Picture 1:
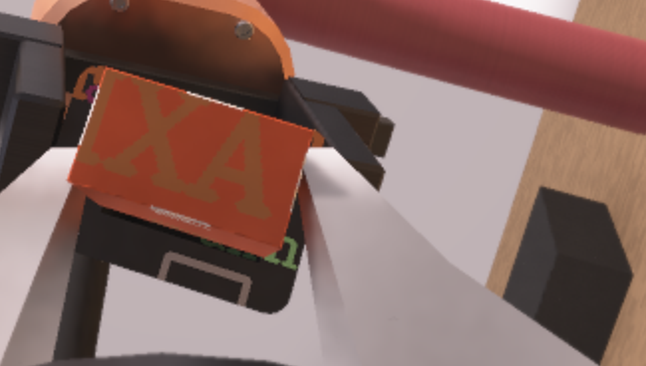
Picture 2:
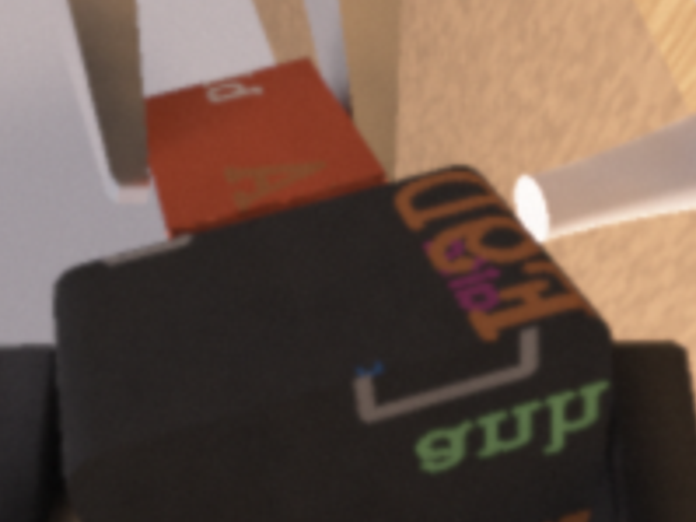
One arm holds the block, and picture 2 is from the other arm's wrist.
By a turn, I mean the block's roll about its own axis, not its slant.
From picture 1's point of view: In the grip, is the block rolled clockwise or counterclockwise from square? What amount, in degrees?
17 degrees clockwise

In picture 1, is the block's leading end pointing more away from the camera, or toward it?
Away
